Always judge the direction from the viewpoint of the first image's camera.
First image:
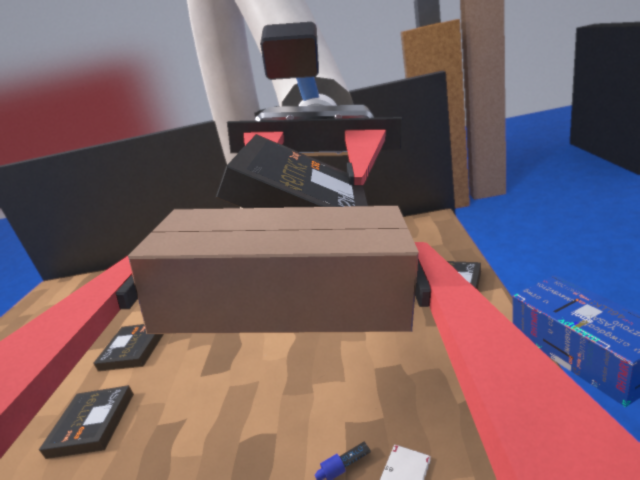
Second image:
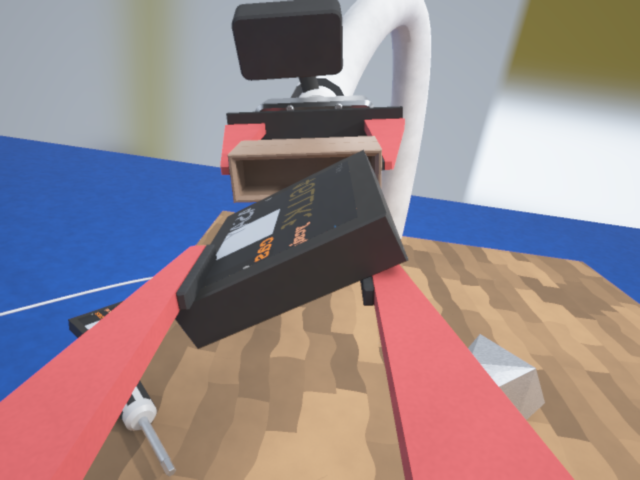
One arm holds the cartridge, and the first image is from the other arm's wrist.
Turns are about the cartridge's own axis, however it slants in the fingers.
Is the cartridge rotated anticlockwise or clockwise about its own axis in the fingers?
clockwise
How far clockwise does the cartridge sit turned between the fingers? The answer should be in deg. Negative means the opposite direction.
24.7
